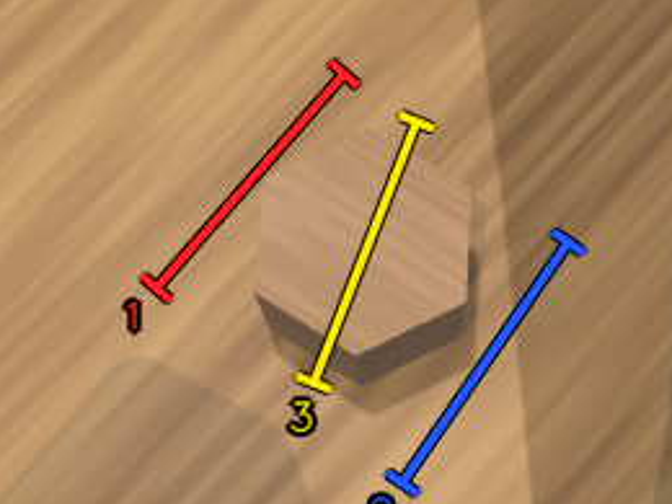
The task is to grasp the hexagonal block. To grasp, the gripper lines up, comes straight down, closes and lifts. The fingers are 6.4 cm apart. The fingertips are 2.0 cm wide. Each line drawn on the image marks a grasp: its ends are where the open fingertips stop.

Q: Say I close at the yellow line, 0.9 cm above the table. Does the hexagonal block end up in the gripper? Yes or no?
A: Yes
